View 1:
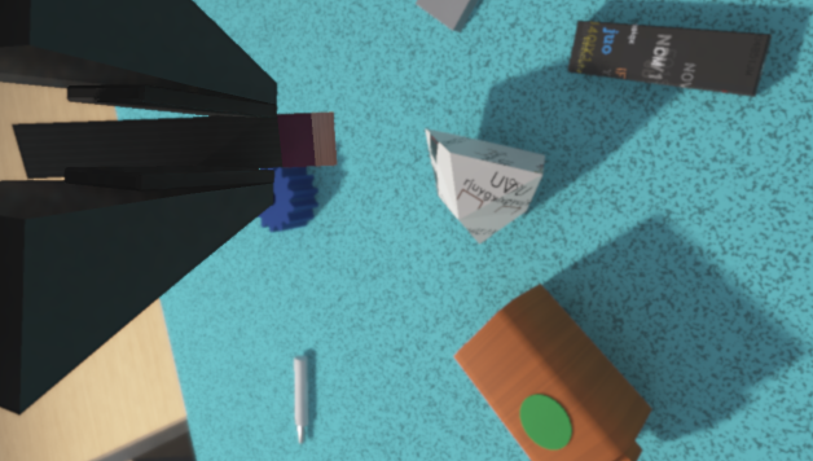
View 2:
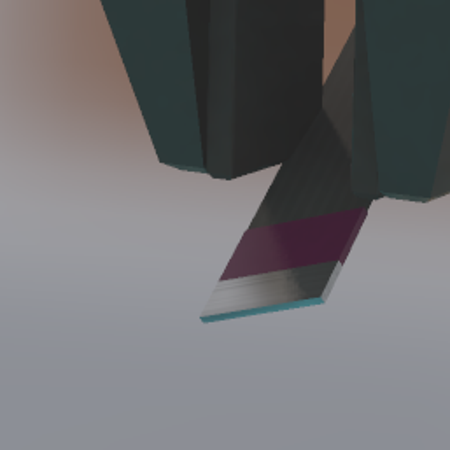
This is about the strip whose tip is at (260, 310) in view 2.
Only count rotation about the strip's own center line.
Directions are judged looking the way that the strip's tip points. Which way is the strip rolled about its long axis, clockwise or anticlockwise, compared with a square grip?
clockwise
